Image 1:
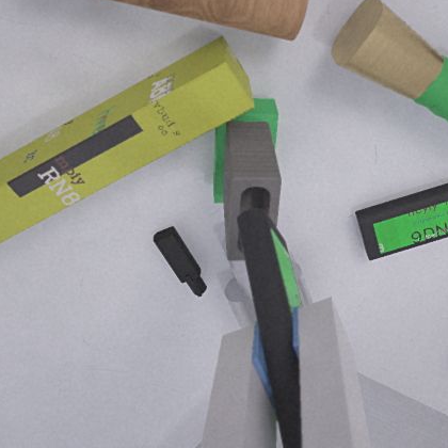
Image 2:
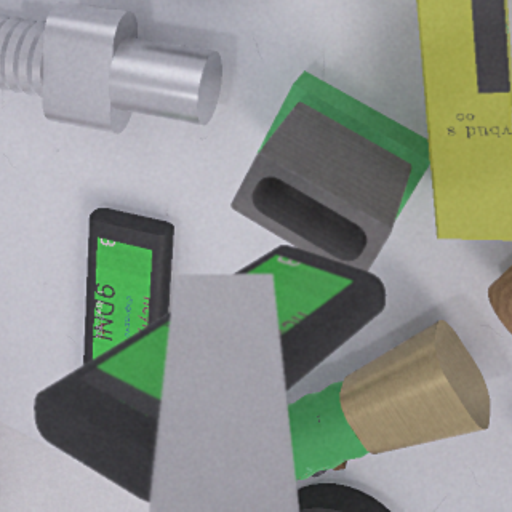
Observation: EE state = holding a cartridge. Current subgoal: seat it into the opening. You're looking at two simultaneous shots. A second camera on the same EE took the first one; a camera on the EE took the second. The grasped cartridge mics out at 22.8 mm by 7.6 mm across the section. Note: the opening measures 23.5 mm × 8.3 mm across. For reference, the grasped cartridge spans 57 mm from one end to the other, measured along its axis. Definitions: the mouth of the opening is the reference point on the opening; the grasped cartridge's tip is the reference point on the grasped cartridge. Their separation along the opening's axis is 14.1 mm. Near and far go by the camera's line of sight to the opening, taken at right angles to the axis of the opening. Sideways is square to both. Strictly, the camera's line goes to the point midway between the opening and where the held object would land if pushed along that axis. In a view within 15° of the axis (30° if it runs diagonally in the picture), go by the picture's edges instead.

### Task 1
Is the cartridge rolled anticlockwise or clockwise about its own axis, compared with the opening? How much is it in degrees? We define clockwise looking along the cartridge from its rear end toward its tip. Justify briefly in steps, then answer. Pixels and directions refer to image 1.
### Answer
Across its tip, its midline runs from (249, 234) to (274, 225)
Matched to the opening, that would run from (249, 231) to (274, 229)
So it's rolled about 26° anticlockwise
Answer: Anticlockwise, 26 deg
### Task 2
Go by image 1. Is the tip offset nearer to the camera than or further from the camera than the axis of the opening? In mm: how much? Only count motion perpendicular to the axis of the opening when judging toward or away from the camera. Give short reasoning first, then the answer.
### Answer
Image 1: tip at (262, 230), opening at (253, 221)
Image 2: tip at (328, 277), opening at (308, 218)
Let g be the gap along the axis, d the offset away from image 1's camera, and s the offset to the right in image 1
s ≈ 1.9 mm
In image 1 it looks 2.5 mm out along the axis: 0.61 g + 0.79 d - 0.01 s = 2.5
In image 2 it looks 7.8 mm across the axis (right is positive): -0.99 d + 0.16 s = 7.8
Solving: g = 13.9 mm, d = -7.6 mm
Answer: Nearer, 7.6 mm
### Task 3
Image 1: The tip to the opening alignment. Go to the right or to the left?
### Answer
Left
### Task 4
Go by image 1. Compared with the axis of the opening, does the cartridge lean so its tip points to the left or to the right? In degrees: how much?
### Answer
Left, 4 deg
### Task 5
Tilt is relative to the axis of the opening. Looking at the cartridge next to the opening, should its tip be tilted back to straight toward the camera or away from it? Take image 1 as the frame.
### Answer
Its tip should be tilted back away from the camera.
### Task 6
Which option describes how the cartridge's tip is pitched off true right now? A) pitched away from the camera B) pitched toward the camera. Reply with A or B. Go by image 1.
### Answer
B
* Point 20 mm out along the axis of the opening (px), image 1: (260, 269)
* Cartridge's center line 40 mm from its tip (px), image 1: (299, 388)
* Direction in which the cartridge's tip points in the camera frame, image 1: [-0.23, -0.73, 0.65]
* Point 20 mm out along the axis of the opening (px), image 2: (282, 267)
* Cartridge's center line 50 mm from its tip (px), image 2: (127, 420)
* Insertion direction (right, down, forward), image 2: [0.31, -0.22, 0.92]
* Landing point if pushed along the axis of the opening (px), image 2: (343, 242)
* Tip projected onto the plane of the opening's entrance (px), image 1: (257, 198)
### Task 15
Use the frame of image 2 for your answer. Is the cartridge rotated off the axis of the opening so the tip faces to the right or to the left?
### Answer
Right
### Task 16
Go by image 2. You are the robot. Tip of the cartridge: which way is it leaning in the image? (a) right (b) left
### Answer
a
